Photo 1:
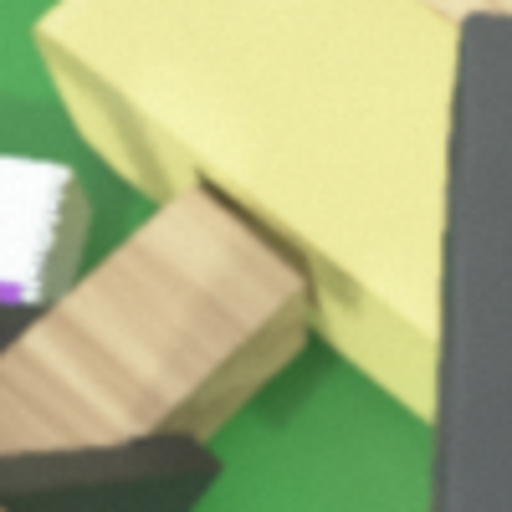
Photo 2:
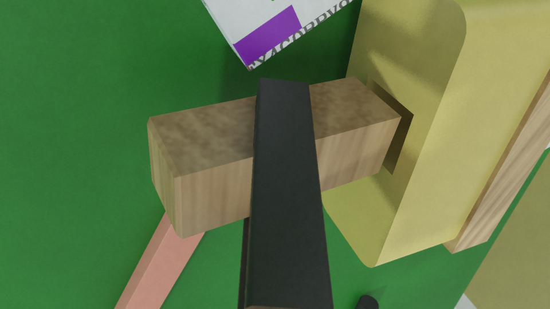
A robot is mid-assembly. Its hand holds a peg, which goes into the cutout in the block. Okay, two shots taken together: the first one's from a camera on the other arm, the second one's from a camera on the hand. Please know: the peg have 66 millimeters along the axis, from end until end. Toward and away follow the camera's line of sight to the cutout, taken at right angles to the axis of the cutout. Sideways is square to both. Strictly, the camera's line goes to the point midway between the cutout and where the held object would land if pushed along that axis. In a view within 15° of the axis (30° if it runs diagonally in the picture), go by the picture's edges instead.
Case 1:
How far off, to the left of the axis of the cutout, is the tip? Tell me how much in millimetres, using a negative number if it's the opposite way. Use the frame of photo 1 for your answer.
-1.7
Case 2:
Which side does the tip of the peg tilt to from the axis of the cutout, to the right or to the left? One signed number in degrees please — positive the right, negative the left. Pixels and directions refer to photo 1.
3
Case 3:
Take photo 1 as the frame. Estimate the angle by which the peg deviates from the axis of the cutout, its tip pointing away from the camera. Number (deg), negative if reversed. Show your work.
If it were straight, the peg would be seen about 78° from end-on
It's seen about 73° from end-on
Its tail end leans 78 - 73 = 5° nearer to the camera, so its tip points further from the camera
Final answer: 5
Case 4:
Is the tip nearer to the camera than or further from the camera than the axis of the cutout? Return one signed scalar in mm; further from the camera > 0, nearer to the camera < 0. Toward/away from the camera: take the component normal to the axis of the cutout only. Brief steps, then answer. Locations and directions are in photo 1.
Photo 1: tip at [255, 262], cutout at [259, 241]
Photo 2: tip at [369, 123], cutout at [380, 125]
Let g be the gap along the axis, d the offset away from photo 1's camera, and s the offset to the right in photo 1
s ≈ 1.7 mm
In photo 1 it looks 2.7 mm out along the axis: 0.97 g + 0.22 d = 2.7
In photo 2 it looks -1.2 mm across the axis (down is positive): -0.9 d + 0.45 s = -1.2
Solving: g = 2.3 mm, d = 2.2 mm
Final answer: 2.2
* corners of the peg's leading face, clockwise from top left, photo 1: [202, 188], [304, 275], [304, 331], [210, 249]
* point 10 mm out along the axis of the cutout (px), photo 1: [212, 288]
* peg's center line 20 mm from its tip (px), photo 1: [159, 351]
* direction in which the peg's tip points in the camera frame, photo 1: [0.65, -0.69, 0.32]
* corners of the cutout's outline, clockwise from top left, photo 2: [368, 76], [414, 114], [392, 175], [353, 134]
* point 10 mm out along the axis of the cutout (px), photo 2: [353, 130]
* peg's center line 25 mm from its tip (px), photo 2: [302, 141]
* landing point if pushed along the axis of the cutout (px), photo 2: [374, 122]
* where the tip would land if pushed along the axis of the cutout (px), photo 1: [265, 251]
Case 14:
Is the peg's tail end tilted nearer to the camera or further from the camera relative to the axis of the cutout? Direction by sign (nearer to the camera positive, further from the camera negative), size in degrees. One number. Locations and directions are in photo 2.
5
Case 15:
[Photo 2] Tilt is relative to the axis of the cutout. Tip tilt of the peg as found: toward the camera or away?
As found, the tip is tilted 5° away from the camera.
